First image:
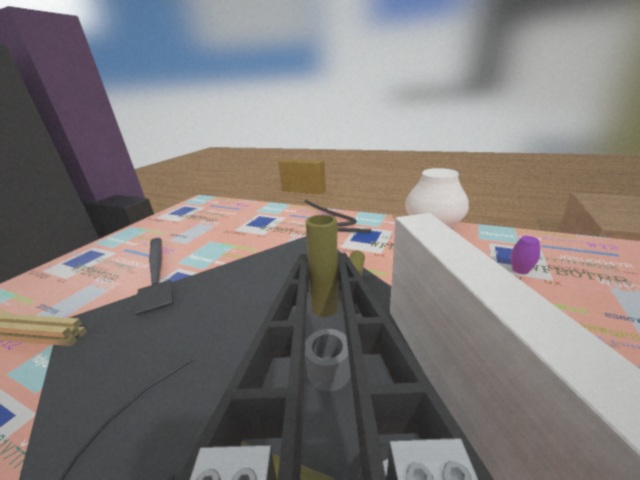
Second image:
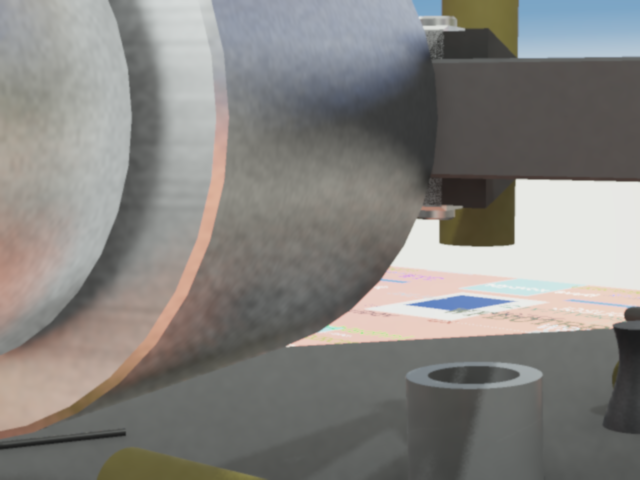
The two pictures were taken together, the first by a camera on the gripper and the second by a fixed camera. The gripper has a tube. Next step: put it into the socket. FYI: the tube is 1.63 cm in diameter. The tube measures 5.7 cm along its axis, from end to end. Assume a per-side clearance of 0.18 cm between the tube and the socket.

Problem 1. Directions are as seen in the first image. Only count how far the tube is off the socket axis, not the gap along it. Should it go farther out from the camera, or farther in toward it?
Farther in toward the camera, 3.5 mm.

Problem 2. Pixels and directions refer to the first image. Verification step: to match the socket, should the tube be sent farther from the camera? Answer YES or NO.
NO

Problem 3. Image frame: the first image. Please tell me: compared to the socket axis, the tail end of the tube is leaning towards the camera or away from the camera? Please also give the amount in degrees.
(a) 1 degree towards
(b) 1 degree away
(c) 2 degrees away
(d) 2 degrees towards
c

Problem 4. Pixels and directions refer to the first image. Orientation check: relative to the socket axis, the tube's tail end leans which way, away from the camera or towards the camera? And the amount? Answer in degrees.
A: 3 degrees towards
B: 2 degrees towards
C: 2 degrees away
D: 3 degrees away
C

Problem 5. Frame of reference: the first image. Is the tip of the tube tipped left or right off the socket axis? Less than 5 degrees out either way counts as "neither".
neither

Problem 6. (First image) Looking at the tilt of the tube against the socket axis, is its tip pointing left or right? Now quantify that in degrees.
Left, 2 degrees
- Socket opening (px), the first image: [327, 345]
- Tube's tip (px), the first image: [324, 308]
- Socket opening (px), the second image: [473, 374]
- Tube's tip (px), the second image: [476, 243]
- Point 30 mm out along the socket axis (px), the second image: [470, 236]
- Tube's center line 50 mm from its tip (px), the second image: [480, 9]
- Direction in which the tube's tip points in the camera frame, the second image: [0.00, 1.00, 0.09]
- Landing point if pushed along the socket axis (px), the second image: [479, 371]
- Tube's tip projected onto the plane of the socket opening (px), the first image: [327, 341]

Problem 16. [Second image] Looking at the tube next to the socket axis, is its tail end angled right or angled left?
Right

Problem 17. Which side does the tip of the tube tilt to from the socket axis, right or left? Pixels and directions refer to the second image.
Left
